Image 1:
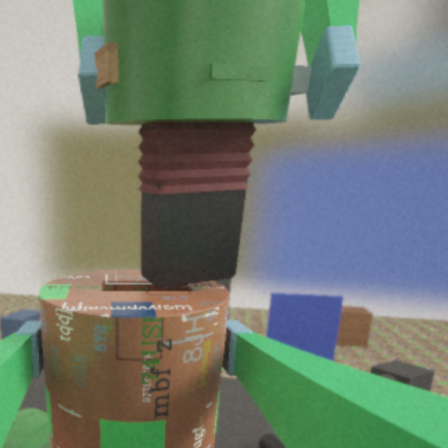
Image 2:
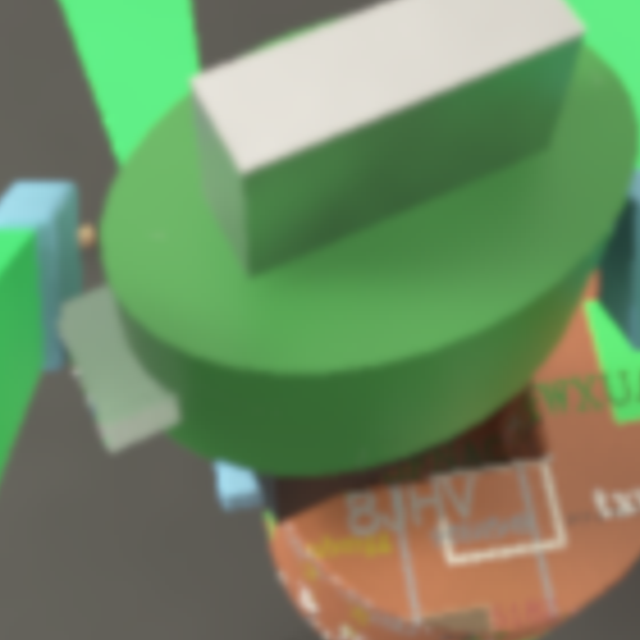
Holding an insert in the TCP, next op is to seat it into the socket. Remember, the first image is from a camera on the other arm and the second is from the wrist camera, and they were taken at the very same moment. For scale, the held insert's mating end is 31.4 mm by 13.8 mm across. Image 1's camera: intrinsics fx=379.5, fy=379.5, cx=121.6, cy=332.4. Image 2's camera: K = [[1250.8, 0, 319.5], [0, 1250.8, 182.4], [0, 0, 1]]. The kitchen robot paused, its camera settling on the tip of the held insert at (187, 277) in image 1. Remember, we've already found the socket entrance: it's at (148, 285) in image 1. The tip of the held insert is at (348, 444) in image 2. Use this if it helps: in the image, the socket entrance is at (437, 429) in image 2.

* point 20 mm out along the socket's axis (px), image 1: (149, 229)
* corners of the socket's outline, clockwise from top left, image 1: (104, 281), (187, 281), (195, 290), (104, 290)
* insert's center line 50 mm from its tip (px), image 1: (197, 120)
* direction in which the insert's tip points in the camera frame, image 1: [0.01, 0.90, 0.44]
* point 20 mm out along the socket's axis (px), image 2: (451, 392)
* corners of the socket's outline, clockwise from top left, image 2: (331, 401), (525, 372), (546, 458), (345, 489)
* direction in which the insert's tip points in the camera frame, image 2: [-0.02, 0.53, 0.85]
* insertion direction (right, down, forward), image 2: [-0.02, 0.44, 0.90]
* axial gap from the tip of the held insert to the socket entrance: 2.8 mm
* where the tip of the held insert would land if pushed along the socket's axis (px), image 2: (348, 448)
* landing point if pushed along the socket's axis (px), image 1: (187, 285)
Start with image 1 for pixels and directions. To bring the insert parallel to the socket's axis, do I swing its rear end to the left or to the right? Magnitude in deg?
0°
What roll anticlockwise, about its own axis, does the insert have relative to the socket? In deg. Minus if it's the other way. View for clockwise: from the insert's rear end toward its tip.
18
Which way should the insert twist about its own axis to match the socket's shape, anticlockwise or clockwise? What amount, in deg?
clockwise, 18°
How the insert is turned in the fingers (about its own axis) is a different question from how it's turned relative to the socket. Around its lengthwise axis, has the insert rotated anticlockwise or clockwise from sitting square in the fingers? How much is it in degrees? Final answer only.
anticlockwise, 25°
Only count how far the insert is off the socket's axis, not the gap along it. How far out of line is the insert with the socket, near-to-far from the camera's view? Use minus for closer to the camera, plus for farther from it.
+3.0 mm
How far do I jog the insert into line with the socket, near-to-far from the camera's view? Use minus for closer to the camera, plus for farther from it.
-3.0 mm
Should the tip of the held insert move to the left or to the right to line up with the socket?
left
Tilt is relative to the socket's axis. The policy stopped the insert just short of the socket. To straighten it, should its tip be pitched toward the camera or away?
Its tip should be pitched toward the camera.
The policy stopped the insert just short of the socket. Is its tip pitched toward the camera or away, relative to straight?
Its tip is pitched away from the camera.
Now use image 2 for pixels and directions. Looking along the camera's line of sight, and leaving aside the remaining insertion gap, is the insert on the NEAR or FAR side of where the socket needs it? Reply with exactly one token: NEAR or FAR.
NEAR
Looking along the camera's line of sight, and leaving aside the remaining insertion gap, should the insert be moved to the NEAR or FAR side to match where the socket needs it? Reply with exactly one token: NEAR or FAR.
FAR
